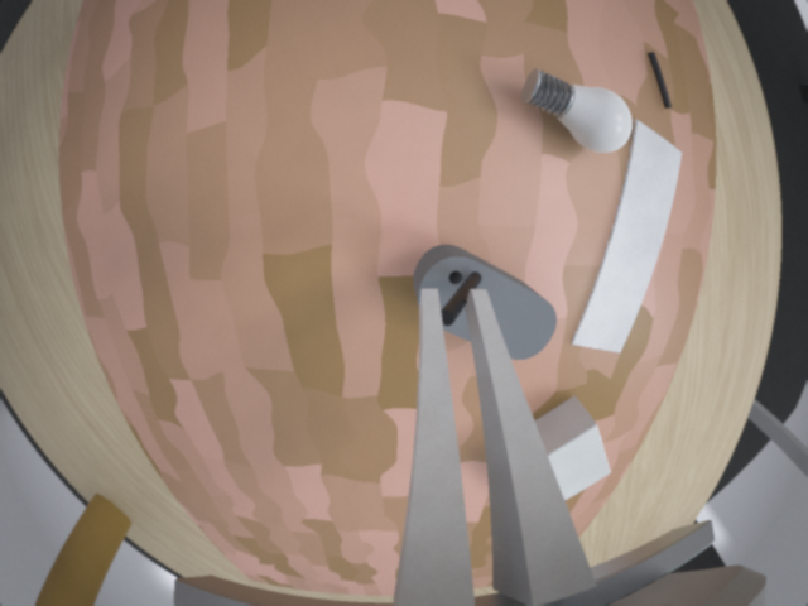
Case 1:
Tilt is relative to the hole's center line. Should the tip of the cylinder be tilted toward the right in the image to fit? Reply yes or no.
no
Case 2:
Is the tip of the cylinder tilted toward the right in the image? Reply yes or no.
yes
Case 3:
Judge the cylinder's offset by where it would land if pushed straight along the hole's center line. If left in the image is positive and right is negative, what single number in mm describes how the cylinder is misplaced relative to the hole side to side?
-6.0 mm
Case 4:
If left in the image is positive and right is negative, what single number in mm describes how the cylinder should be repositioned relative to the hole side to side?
+6.0 mm
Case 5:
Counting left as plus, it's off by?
-6.0 mm
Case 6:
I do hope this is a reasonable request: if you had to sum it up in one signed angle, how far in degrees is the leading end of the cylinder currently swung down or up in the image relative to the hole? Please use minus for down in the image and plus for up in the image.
+5°
